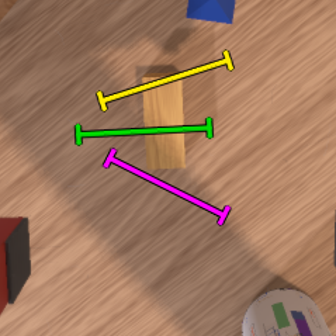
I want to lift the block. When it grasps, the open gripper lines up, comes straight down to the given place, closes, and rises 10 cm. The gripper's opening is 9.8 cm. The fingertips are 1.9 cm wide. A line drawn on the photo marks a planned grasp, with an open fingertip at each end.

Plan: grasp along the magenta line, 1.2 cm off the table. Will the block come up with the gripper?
No.
